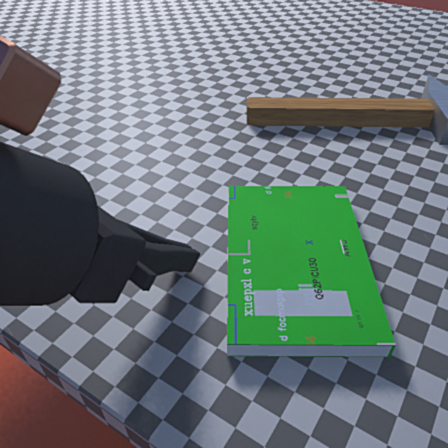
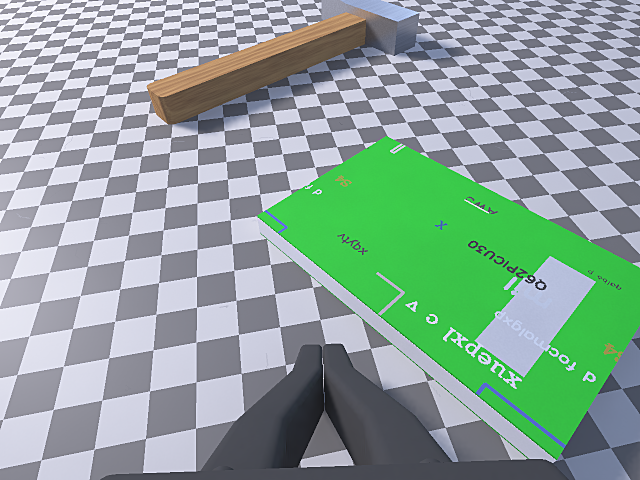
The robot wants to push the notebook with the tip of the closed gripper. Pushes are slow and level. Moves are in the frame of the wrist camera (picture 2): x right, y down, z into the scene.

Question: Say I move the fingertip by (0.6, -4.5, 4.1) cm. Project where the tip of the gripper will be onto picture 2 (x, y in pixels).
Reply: (335, 246)

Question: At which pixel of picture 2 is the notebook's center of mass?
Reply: (441, 255)

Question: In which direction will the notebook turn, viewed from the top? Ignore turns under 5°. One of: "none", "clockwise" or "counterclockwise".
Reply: clockwise

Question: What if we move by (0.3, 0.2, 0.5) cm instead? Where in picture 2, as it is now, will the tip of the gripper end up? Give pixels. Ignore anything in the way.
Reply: (329, 366)
